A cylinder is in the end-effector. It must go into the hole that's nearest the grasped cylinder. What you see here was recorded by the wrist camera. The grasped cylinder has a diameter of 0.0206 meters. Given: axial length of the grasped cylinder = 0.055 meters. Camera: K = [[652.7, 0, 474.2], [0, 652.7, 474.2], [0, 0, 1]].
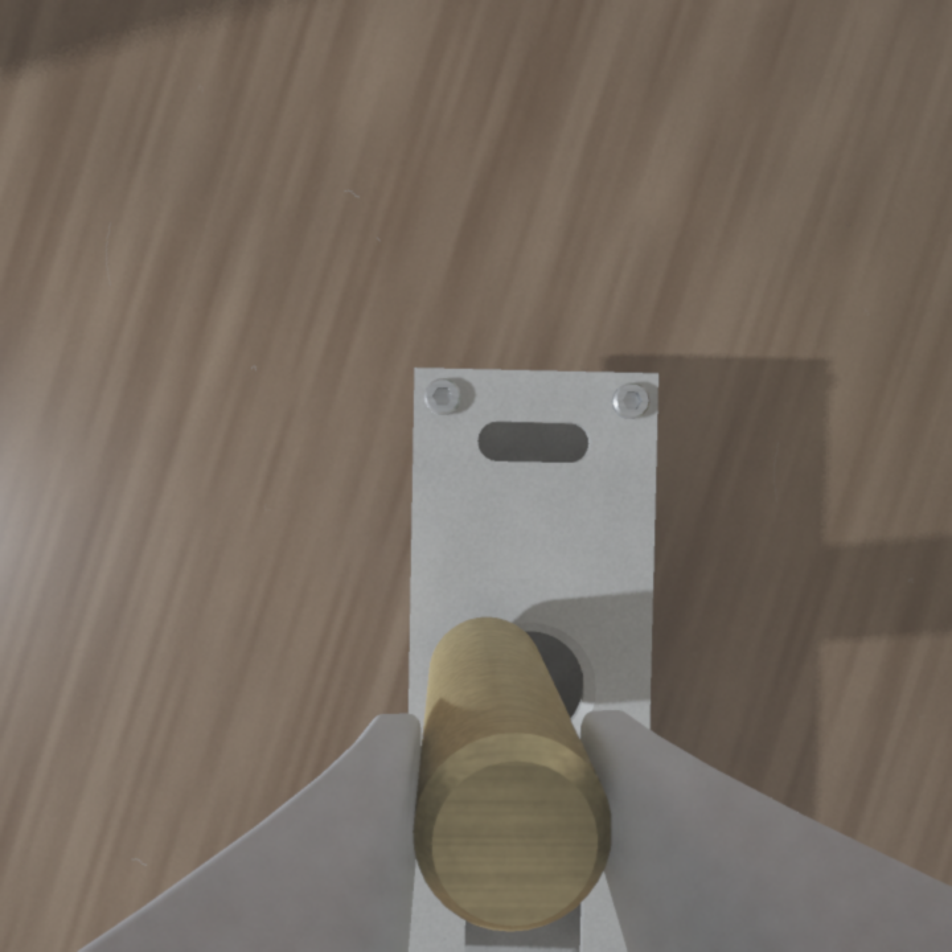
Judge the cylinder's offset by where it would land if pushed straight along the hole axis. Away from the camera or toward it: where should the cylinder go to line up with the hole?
Away from it
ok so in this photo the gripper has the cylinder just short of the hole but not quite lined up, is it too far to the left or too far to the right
too far to the left
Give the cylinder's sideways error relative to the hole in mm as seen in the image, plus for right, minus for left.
-7 mm
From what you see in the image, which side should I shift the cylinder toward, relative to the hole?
The right
